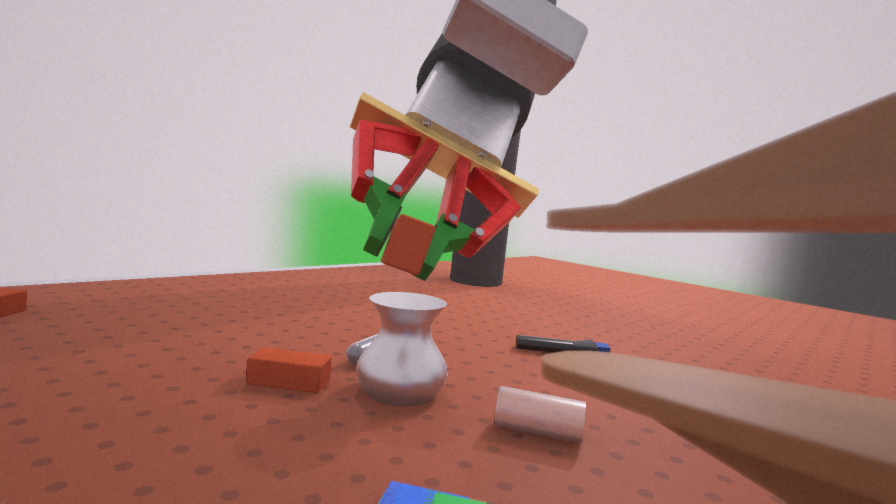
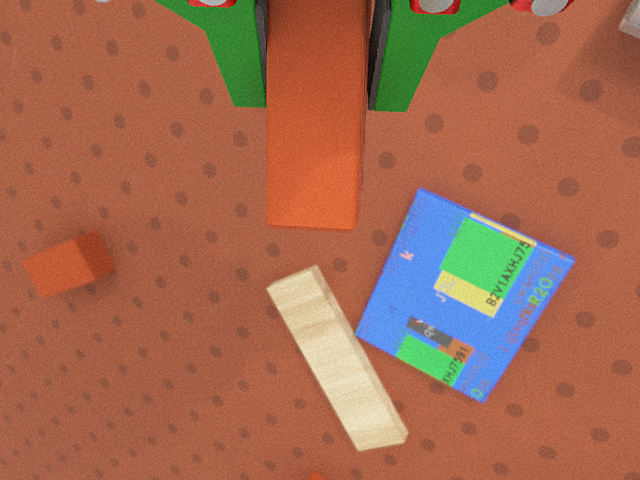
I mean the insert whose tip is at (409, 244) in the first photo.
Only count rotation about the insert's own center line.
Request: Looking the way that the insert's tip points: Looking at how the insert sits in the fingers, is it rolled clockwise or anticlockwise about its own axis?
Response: Clockwise

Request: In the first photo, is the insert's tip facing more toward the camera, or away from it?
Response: Toward

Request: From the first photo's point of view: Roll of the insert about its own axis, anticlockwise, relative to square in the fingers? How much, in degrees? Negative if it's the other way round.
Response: 7

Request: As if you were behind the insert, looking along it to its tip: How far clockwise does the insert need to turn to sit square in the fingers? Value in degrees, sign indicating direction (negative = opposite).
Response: -7
